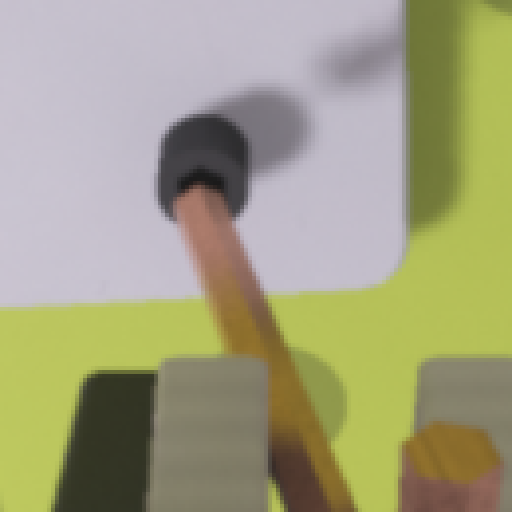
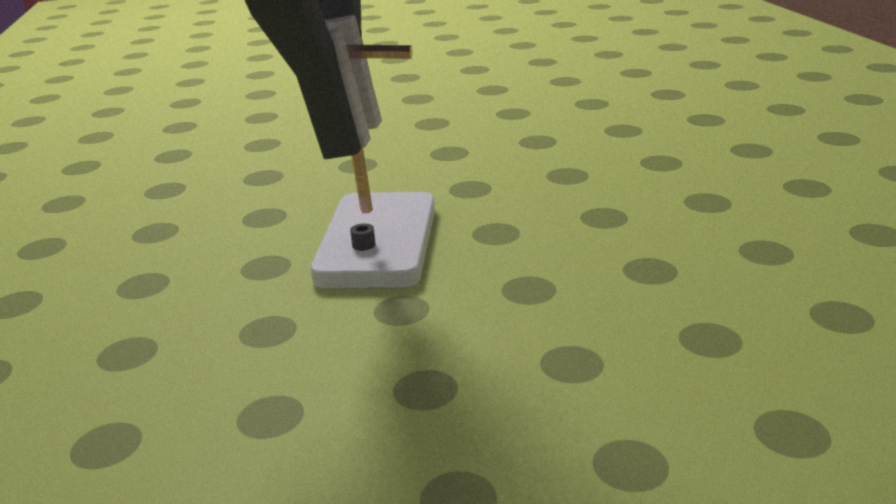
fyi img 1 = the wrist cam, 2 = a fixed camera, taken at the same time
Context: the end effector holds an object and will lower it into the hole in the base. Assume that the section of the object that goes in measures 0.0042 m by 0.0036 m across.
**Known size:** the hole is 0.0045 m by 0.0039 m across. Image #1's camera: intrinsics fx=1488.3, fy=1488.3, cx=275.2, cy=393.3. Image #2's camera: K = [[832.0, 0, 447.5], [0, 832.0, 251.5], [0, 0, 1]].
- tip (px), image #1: [198, 208]
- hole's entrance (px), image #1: [202, 190]
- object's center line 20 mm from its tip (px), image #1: [256, 353]
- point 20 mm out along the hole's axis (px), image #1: [191, 335]
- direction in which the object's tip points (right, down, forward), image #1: [-0.23, -0.58, 0.78]
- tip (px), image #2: [366, 210]
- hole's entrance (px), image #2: [361, 228]
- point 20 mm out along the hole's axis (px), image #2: [355, 170]
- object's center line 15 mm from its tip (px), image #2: [360, 172]
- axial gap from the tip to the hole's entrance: 6.5 mm
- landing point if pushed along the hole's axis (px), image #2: [368, 228]
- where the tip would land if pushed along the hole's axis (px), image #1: [201, 166]
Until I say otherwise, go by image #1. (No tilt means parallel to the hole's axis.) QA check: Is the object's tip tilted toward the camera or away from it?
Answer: The tip is tilted 3° away from the camera.
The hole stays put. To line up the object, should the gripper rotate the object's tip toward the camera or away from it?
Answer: Rotate the tip 3° toward the camera.
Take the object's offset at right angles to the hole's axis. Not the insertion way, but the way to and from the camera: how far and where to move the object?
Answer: 2.3 mm farther from the camera
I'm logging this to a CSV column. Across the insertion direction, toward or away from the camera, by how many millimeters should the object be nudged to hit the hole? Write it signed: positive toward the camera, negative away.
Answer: -2.3
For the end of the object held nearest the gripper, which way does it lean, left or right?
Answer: right
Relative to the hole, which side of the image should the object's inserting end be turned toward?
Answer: Right
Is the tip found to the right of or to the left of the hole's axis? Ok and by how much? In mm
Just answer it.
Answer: 0.2 mm left
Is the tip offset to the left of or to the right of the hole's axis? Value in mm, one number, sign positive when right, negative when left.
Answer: -0.2
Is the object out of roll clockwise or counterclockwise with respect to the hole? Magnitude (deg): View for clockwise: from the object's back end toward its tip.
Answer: 4° clockwise
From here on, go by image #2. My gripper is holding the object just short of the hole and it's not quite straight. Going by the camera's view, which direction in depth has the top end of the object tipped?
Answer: Toward the camera
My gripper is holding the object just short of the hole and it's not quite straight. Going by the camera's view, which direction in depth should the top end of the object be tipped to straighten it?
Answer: Away from the camera
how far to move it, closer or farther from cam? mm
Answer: farther, 0.7 mm
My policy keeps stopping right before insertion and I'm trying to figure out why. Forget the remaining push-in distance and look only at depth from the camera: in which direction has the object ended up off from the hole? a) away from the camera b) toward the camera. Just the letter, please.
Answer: b
